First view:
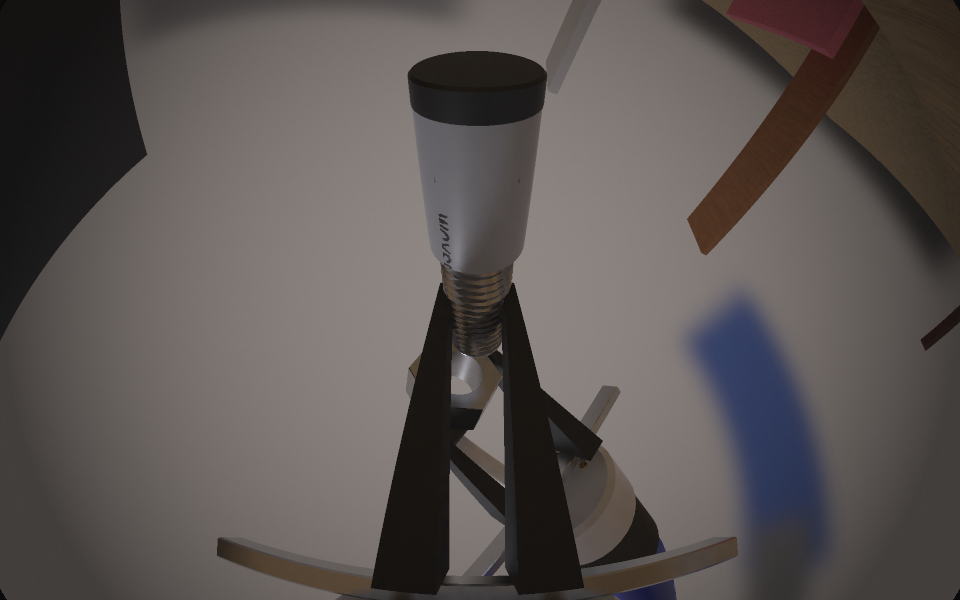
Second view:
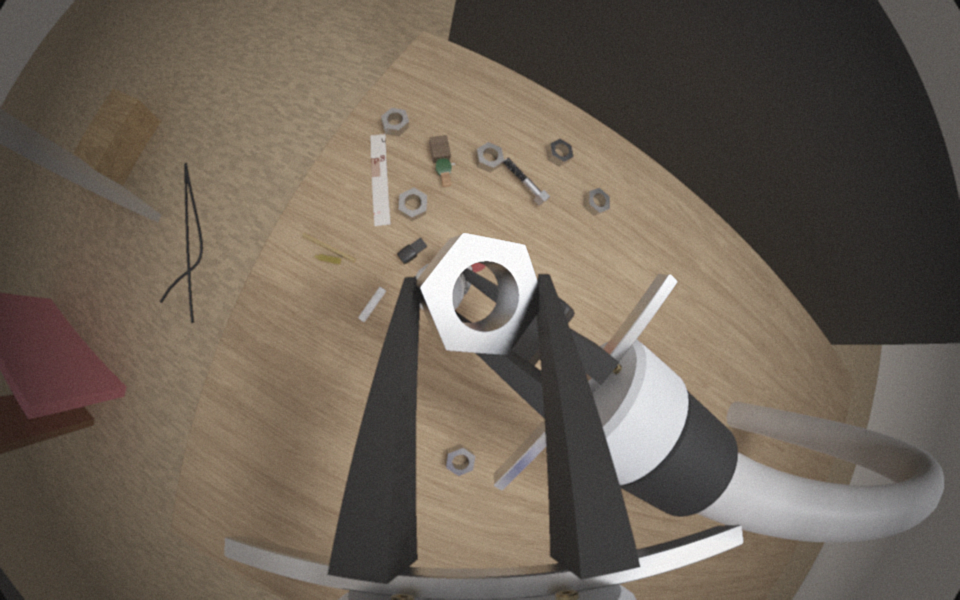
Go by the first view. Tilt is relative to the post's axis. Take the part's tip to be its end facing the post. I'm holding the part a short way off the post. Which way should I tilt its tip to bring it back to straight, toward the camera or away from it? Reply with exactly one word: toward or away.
toward

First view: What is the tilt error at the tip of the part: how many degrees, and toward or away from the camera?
12° away from the camera

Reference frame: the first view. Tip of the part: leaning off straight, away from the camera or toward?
Away

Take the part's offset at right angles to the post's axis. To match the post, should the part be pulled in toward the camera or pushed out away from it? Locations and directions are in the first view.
Pushed out

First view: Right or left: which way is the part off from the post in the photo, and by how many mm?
Left, 8.3 mm

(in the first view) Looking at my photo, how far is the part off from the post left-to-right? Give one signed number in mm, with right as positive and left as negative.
-8.3 mm

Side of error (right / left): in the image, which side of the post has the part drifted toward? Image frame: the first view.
Left

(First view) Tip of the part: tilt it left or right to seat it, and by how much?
Left by 13°
